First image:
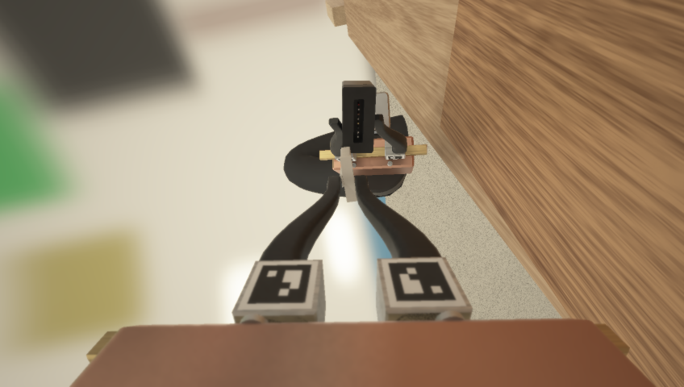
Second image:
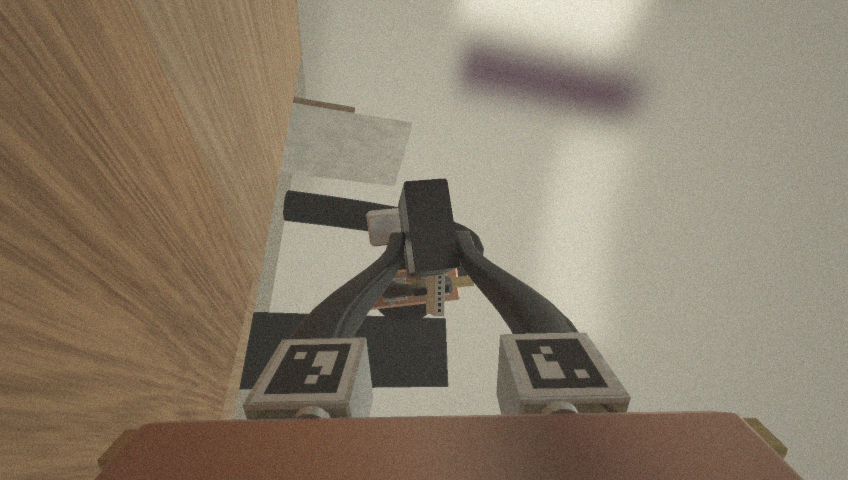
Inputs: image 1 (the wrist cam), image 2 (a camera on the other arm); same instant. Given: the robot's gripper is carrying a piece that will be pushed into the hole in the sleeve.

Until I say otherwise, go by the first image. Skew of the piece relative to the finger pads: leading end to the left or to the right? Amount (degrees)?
0°

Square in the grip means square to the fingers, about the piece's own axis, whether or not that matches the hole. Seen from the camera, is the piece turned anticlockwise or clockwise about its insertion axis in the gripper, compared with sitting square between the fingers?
Anticlockwise

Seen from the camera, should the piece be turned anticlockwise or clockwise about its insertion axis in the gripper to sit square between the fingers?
Clockwise

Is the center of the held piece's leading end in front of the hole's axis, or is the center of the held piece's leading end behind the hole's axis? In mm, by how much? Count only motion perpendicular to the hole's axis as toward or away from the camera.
24.0 mm behind

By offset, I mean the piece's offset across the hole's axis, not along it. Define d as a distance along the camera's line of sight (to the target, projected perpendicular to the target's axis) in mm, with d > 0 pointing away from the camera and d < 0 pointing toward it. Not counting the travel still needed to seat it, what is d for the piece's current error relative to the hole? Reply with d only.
24.0

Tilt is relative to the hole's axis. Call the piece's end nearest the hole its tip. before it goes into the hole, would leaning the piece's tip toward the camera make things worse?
no

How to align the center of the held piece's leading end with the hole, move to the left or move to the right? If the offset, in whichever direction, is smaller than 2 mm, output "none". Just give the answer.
Right

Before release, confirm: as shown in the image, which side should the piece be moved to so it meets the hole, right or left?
Right

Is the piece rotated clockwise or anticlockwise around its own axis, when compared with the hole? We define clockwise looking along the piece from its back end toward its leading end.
Anticlockwise

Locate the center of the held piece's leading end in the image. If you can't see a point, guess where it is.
(348,166)

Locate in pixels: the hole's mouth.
(358,121)

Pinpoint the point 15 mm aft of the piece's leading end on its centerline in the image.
(348,175)

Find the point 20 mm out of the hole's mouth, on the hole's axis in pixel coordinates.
(361,132)

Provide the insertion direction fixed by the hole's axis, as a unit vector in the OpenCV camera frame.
[-0.01, -0.48, 0.88]

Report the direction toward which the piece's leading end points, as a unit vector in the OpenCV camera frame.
[0.01, -0.41, 0.91]

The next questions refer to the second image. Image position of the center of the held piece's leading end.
(439,290)

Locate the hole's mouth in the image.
(421,238)

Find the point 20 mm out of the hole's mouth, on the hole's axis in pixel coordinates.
(415,245)

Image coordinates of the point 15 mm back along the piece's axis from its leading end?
(433,289)

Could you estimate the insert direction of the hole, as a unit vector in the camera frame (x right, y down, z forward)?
[0.15, -0.19, -0.97]

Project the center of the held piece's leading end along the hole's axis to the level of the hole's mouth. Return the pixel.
(440,290)

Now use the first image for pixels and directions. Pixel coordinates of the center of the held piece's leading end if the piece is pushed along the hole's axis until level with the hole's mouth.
(348,165)

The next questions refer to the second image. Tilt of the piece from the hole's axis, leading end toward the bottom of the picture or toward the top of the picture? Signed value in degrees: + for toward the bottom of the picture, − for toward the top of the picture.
4
